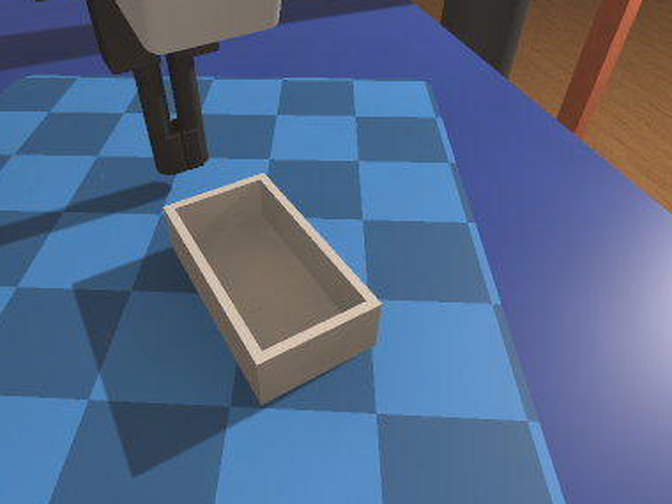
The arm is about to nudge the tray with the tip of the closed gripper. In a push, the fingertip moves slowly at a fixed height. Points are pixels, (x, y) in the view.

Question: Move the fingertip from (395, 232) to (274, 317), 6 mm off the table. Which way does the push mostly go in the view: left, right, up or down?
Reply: left

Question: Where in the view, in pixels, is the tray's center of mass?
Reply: (263, 277)

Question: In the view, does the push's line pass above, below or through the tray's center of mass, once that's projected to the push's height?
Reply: Below it

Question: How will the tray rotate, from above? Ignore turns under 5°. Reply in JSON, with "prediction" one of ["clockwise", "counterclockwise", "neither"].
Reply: {"prediction": "clockwise"}
